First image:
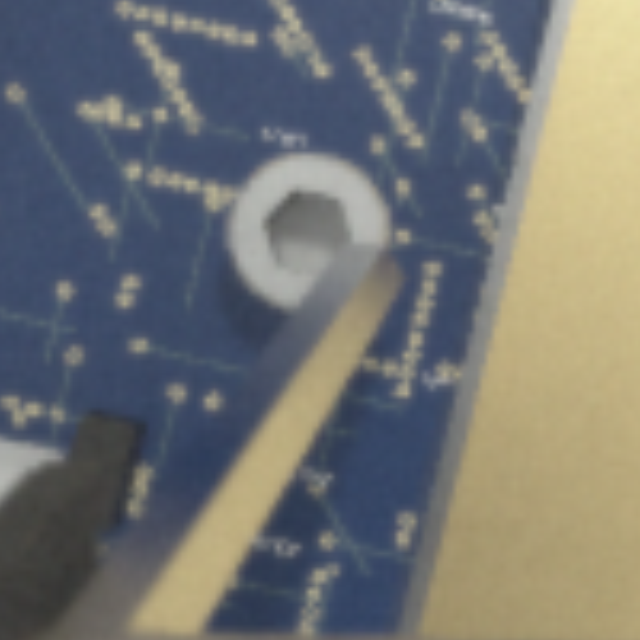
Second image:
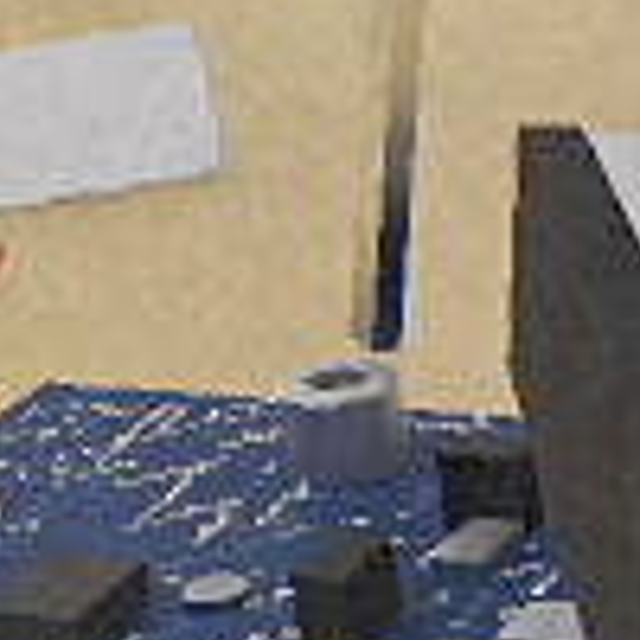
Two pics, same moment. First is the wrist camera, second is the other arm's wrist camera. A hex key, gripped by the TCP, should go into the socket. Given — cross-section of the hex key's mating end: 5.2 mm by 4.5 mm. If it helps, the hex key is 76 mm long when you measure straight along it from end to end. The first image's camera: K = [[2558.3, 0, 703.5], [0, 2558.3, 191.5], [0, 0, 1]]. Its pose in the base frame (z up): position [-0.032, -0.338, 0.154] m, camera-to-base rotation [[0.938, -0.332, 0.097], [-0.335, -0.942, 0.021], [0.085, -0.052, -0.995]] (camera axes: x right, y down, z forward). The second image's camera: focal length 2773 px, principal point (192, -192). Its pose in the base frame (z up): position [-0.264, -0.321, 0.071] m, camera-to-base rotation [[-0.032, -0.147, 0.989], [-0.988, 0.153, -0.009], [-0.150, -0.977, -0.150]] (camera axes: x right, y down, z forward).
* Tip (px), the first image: (365, 277)
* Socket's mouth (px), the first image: (307, 232)
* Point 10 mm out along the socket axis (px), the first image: (296, 226)
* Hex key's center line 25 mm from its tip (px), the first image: (302, 372)
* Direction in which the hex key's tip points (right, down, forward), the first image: [0.01, -0.17, 0.98]
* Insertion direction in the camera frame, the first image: [-0.08, 0.05, 1.00]
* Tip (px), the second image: (378, 340)
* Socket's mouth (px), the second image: (336, 377)
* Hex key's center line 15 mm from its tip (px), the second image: (389, 180)
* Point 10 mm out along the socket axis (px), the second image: (319, 264)
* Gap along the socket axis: 1.7 mm
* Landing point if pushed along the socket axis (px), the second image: (381, 359)
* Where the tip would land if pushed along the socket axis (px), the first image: (366, 277)
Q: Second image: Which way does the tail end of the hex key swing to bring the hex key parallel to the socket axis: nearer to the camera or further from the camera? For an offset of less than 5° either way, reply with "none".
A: Further
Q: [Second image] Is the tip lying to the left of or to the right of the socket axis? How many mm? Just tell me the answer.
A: 3.9 mm right
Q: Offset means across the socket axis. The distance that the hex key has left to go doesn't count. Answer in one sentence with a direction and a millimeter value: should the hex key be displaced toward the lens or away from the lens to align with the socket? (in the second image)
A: It should be displaced 2.7 mm toward the lens.
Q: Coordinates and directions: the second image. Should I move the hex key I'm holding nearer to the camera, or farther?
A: I should move it nearer.
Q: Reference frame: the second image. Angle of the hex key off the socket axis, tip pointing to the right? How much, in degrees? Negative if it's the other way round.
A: -11
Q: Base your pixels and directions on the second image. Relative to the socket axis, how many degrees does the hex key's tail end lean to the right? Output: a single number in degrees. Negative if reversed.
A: 11
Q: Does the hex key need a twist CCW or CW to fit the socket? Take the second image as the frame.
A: It needs a 13° twist CW.
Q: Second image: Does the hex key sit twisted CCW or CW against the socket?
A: It sits twisted 13° CCW.
